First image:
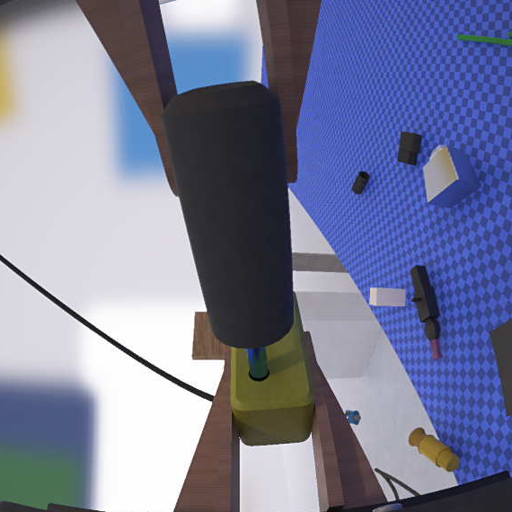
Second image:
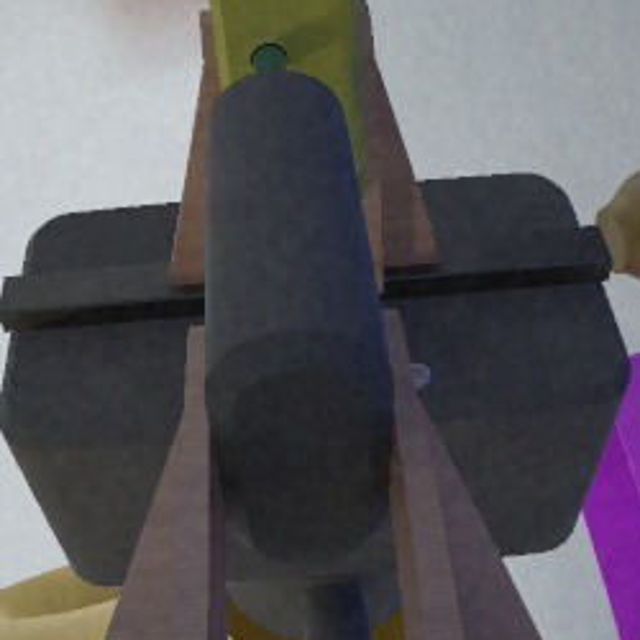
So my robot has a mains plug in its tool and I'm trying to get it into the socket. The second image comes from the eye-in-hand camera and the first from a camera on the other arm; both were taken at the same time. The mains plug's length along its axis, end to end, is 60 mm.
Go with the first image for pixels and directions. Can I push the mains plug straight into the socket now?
Yes. It's lined up and straight, so guide it straight in.
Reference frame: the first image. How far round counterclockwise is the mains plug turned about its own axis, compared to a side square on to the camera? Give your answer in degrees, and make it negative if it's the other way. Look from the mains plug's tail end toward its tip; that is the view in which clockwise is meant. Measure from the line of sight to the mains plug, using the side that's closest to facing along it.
-3
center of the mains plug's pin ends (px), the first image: (257, 343)
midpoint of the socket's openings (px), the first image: (257, 344)
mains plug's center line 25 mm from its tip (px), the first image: (246, 259)
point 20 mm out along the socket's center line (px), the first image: (249, 280)
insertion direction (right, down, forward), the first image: [0.15, 0.72, 0.68]
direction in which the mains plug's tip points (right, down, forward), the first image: [0.15, 0.72, 0.68]
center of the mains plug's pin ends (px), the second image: (275, 117)
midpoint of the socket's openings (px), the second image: (275, 117)
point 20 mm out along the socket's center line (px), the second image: (284, 208)
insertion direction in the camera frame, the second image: [0.02, -0.70, 0.72]
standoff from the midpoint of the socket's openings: 0.2 mm
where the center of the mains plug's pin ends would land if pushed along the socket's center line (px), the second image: (275, 116)
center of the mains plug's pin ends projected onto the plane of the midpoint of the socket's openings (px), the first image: (257, 343)
